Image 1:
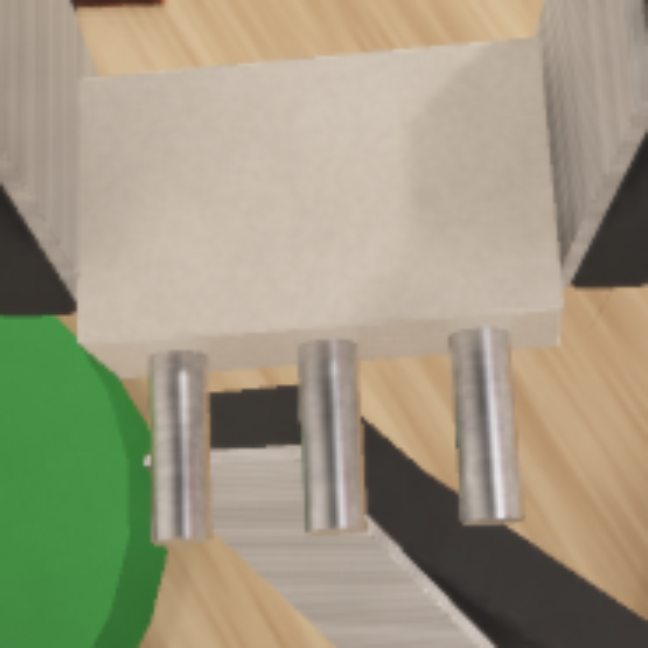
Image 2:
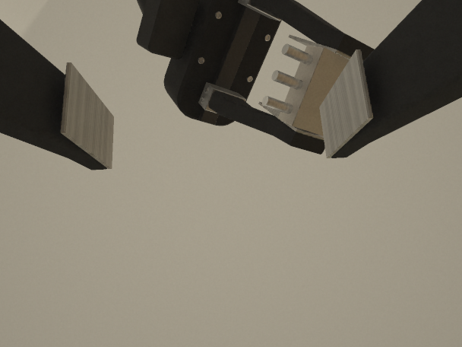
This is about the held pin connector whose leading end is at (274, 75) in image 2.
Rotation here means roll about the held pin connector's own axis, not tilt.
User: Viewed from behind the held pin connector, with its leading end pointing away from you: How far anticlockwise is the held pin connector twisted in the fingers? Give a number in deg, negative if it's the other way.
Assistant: -6
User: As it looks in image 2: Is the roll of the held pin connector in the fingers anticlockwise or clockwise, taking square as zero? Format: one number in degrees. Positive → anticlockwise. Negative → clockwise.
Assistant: 6
